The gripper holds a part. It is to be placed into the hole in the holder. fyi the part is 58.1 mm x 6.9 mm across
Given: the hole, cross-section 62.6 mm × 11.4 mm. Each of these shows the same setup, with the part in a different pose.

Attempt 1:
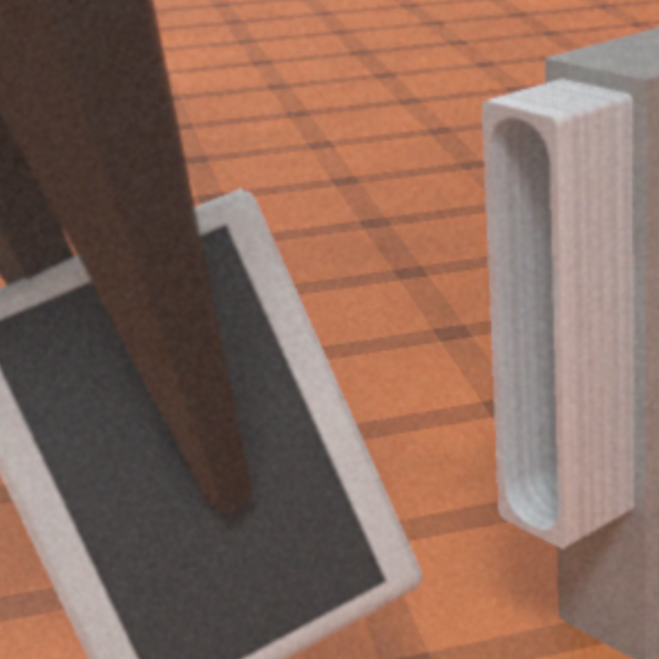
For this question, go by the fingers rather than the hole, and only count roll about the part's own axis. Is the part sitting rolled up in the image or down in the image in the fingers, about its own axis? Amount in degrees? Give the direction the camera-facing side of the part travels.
up, 29°
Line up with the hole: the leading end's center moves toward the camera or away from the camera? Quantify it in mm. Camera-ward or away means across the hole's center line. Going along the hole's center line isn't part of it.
toward, 7.5 mm
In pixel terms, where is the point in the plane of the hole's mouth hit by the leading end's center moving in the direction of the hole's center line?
(486, 325)
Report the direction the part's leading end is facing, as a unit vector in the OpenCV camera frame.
[0.84, -0.40, 0.36]
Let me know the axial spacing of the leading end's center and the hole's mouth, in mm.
27.6 mm

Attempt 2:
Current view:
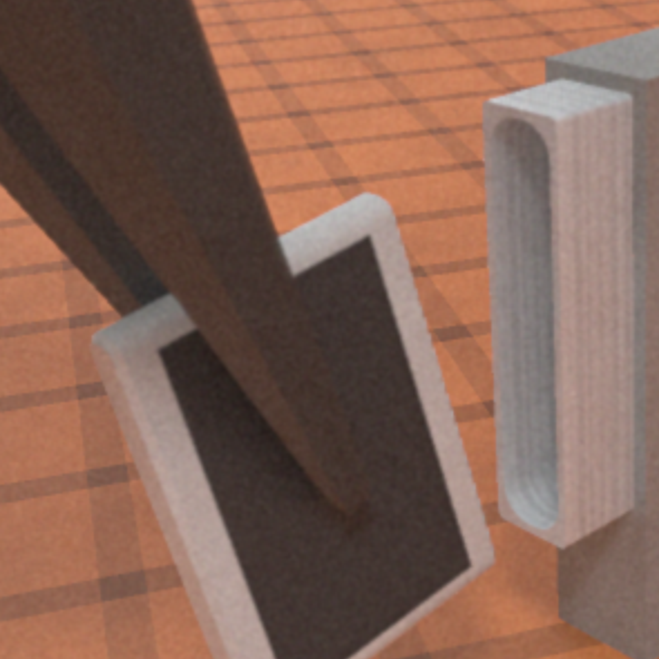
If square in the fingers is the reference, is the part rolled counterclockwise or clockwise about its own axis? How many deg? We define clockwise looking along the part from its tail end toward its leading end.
counterclockwise, 8°
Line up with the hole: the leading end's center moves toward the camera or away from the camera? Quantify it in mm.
toward, 4.2 mm
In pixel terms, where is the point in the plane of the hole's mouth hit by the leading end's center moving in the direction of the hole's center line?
(512, 352)
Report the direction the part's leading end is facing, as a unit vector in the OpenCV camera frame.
[0.69, -0.43, 0.58]
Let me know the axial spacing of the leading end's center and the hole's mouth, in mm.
14.9 mm

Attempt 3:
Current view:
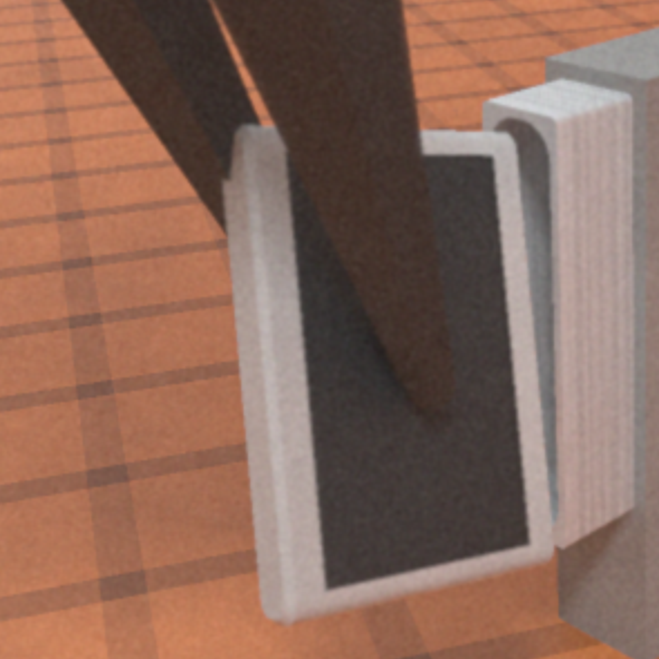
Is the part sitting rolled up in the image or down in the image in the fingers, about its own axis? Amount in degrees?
up, 20°
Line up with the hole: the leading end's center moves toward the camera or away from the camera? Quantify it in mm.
away, 6.7 mm
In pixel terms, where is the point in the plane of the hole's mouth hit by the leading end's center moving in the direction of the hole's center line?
(558, 332)
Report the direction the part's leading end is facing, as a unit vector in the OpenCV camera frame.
[0.73, -0.06, 0.68]
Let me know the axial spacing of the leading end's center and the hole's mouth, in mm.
6.9 mm

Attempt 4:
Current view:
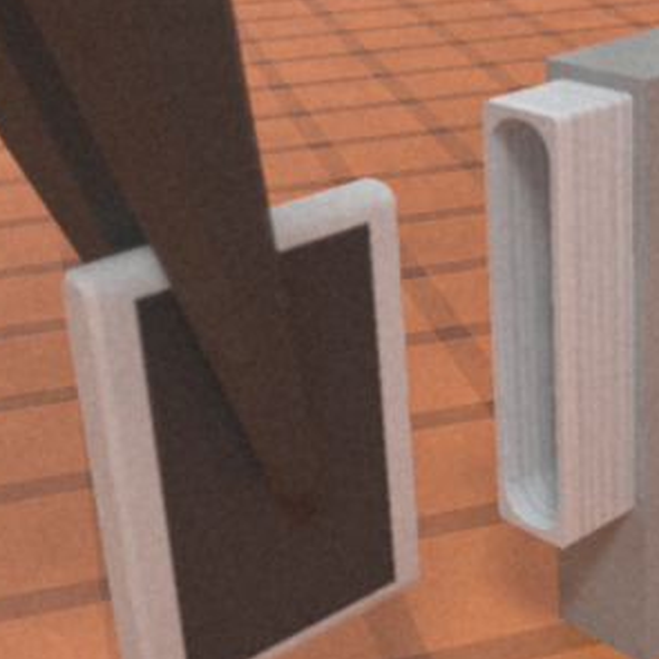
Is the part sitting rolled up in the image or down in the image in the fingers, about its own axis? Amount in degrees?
0°
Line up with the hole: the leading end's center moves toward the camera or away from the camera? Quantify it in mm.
0.0 mm
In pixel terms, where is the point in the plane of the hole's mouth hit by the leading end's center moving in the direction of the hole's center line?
(525, 333)
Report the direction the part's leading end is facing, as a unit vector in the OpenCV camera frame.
[0.71, -0.29, 0.64]
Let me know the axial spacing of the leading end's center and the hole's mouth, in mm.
23.7 mm

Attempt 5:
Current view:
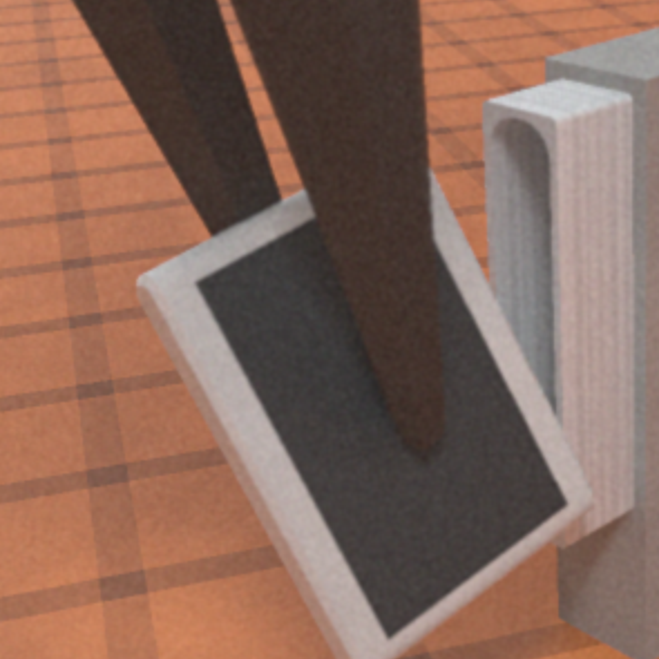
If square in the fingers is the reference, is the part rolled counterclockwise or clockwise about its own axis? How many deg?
counterclockwise, 25°
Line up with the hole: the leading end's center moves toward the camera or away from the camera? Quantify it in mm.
away, 1.6 mm
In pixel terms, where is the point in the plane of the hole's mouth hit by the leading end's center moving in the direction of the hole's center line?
(525, 315)
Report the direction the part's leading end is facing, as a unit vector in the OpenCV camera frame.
[0.72, -0.46, 0.52]
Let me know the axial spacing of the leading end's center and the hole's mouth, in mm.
4.9 mm

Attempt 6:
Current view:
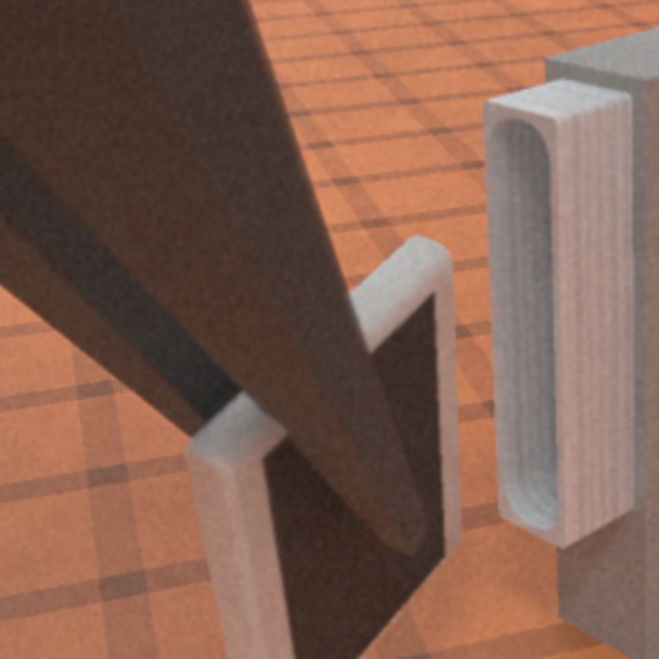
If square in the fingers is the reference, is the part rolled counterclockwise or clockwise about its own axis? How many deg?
clockwise, 14°
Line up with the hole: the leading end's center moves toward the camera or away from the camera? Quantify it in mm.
toward, 2.1 mm
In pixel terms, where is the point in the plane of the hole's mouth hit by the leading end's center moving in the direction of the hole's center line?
(527, 362)
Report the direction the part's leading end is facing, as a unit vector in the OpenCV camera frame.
[0.53, -0.56, 0.63]
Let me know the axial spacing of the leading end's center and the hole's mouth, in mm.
16.4 mm

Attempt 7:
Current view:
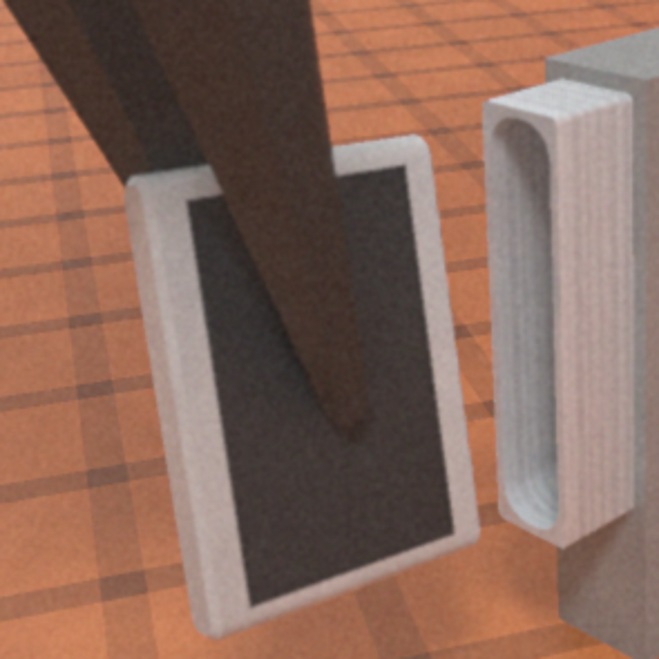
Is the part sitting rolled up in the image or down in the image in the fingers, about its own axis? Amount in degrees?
up, 14°
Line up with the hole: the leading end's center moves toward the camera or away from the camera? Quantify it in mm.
toward, 4.6 mm
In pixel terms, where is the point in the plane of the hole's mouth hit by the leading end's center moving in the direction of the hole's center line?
(498, 321)
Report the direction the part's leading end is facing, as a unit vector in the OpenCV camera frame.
[0.76, -0.19, 0.62]
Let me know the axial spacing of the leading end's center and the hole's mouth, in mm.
10.2 mm

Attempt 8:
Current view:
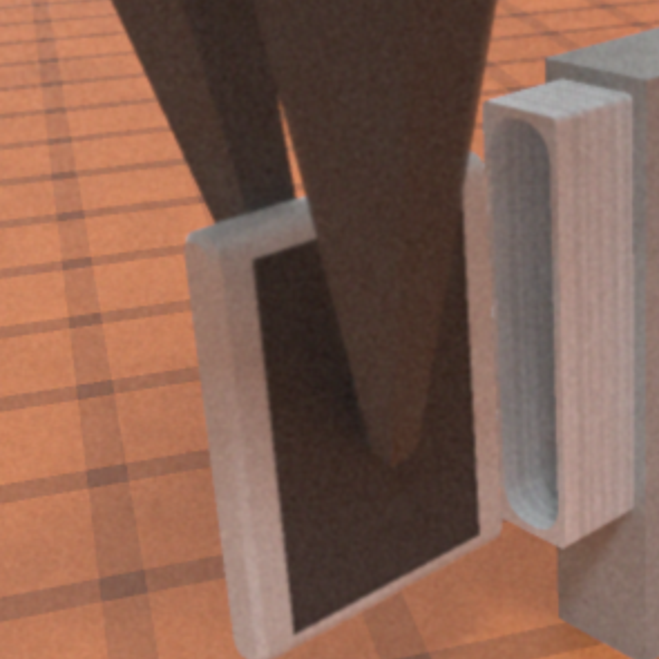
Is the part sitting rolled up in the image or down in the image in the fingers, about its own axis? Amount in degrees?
up, 15°
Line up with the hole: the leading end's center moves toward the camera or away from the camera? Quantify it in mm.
away, 0.3 mm
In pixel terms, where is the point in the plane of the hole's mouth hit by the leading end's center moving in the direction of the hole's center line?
(526, 332)
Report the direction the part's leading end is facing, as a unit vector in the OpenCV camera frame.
[0.71, -0.30, 0.64]
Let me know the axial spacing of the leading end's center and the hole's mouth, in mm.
8.6 mm
